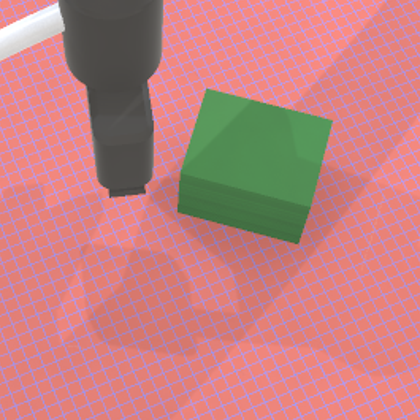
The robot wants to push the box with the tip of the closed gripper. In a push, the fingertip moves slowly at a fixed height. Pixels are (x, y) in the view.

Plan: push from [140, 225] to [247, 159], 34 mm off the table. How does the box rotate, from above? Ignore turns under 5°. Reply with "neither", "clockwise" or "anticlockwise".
clockwise
